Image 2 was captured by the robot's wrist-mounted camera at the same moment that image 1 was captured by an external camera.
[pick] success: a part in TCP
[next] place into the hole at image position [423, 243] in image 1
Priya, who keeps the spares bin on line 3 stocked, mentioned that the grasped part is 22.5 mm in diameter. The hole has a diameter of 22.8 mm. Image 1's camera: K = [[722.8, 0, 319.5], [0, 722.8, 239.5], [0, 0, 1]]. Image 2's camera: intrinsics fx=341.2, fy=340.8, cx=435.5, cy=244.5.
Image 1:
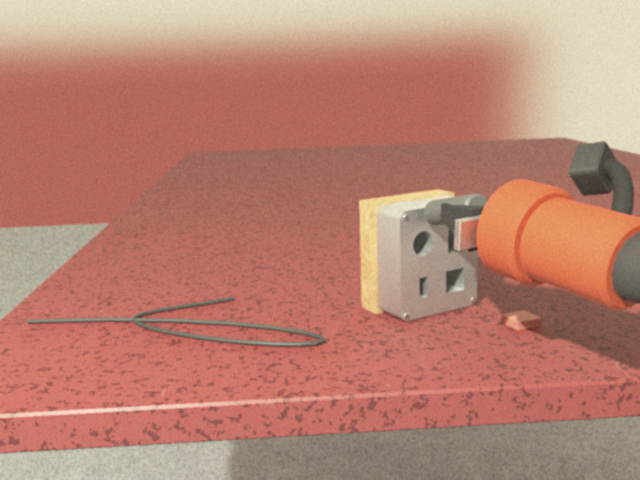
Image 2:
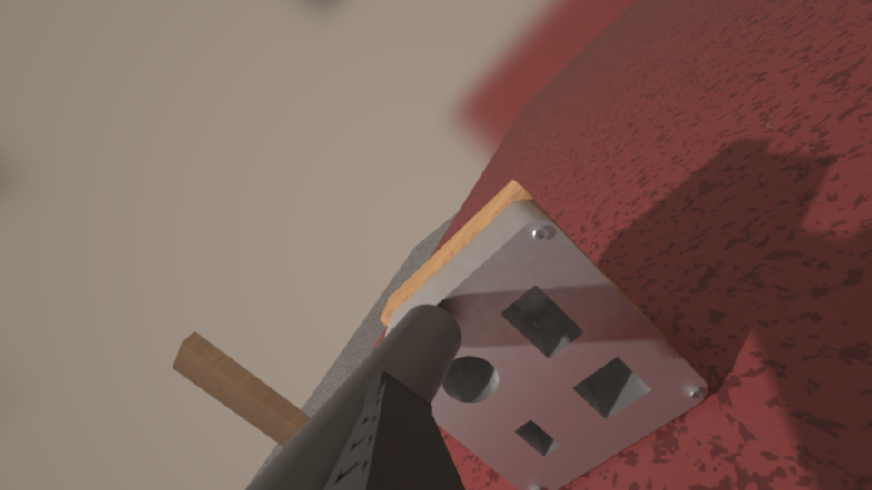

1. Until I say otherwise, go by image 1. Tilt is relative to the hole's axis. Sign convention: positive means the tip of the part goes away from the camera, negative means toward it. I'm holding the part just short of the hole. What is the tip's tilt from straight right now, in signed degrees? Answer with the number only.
15

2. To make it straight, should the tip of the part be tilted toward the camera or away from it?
The tip should be tilted 15° toward the camera.

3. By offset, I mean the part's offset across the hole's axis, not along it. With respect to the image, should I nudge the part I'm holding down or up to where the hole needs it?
down

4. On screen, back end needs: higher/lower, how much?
Lower, 8°

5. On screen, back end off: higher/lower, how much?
Higher, 8°
